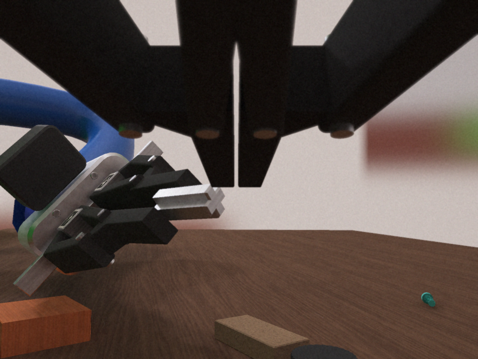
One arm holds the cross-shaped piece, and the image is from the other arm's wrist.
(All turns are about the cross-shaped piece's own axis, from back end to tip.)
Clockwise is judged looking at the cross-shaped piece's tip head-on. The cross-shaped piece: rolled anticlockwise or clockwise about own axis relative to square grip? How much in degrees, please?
Clockwise, 8°

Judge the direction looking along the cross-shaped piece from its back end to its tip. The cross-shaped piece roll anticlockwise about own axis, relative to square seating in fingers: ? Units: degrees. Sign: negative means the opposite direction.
8

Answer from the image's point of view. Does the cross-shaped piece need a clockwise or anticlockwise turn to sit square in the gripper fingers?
Anticlockwise
